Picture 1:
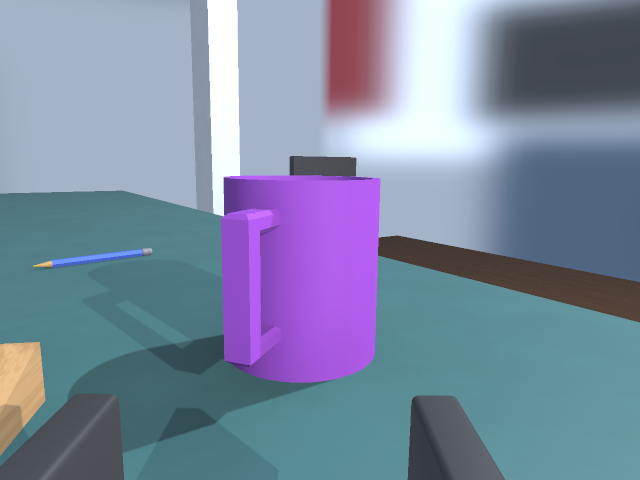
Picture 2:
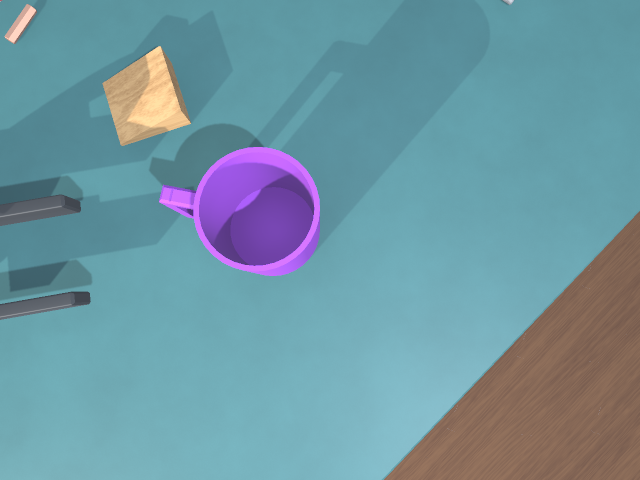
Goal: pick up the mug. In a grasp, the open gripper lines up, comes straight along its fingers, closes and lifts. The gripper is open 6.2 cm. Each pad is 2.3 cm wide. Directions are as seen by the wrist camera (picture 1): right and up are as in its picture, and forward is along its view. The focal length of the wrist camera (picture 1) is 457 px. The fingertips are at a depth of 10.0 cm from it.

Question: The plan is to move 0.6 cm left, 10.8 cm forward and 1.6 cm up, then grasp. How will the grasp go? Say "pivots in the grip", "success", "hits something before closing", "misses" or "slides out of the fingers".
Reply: success

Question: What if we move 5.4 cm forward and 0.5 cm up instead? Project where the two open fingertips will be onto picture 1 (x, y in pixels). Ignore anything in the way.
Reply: (193, 353) and (377, 354)

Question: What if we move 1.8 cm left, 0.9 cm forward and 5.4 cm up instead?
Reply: (63, 195) and (323, 198)
